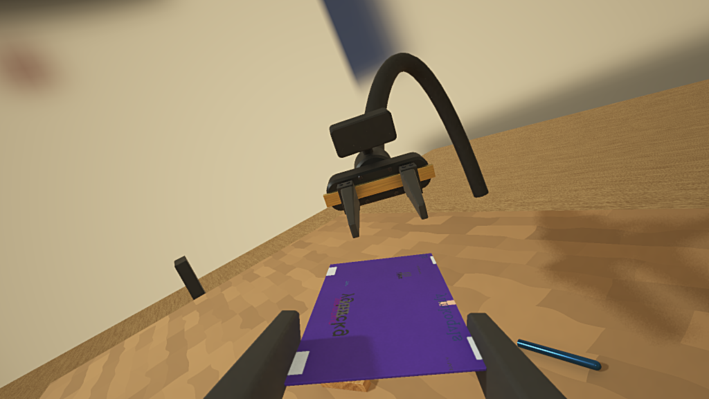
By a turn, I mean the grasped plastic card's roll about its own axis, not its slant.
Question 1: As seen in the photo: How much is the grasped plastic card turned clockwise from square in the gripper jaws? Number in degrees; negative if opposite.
-7
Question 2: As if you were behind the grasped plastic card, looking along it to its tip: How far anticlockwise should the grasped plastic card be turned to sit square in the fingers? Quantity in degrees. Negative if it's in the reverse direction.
-7
